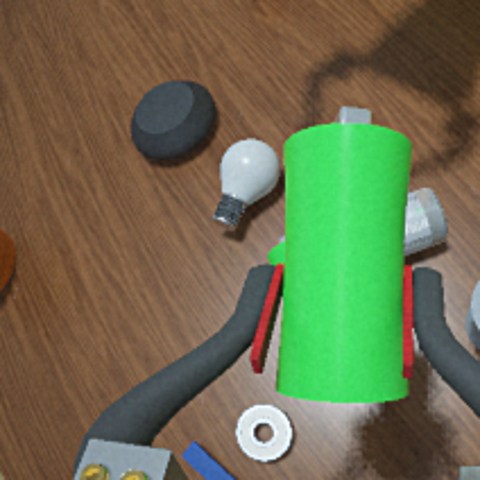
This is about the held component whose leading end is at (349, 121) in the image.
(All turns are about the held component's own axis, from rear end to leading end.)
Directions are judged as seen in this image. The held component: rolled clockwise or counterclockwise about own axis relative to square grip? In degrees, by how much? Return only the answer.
17° clockwise

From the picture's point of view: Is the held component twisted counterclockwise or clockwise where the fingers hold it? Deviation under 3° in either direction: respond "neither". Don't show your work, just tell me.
Clockwise

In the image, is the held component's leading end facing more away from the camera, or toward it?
Away

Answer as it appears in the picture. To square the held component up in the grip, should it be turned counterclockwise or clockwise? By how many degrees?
17° counterclockwise
